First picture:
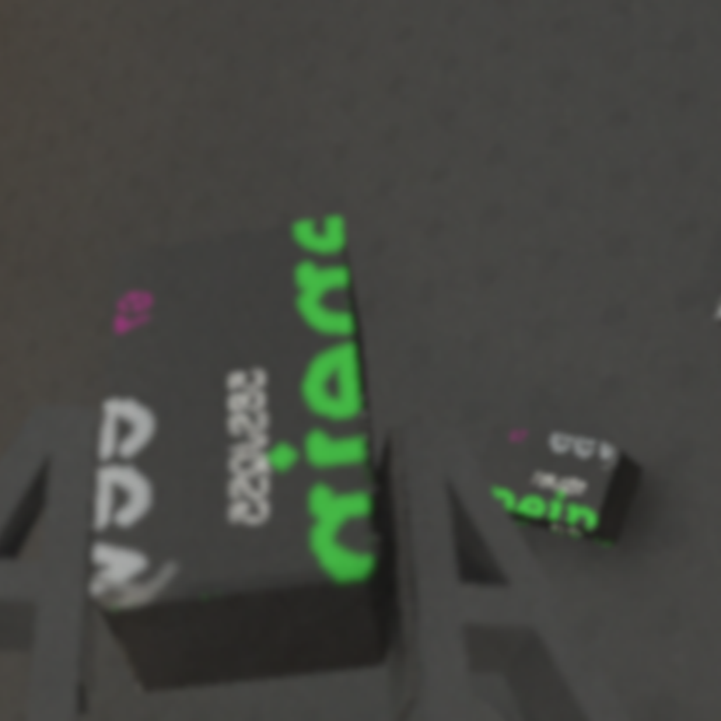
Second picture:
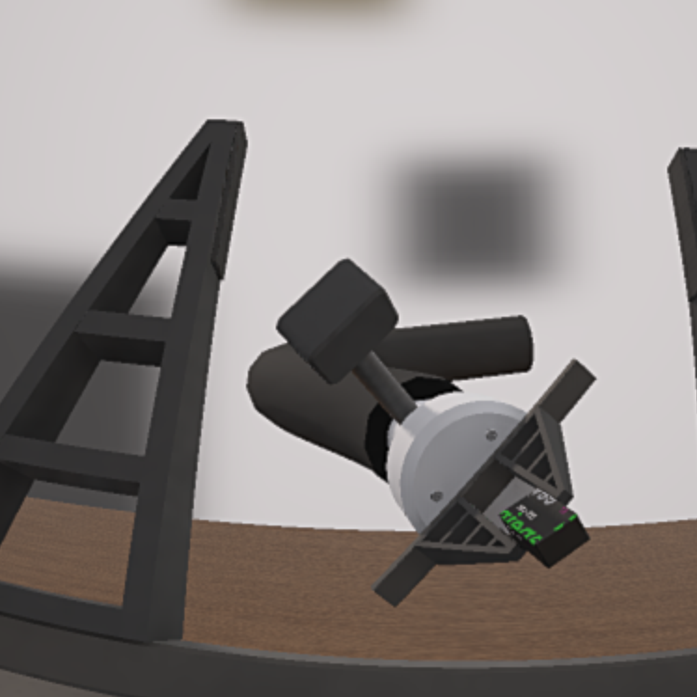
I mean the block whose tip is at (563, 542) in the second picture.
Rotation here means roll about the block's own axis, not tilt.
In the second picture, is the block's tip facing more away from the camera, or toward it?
Toward
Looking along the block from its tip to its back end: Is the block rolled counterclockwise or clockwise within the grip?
Clockwise
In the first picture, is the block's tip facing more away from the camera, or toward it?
Away
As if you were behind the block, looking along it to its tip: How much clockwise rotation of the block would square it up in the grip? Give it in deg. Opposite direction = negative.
17
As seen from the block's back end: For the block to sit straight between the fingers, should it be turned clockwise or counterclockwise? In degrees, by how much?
Clockwise, 17°
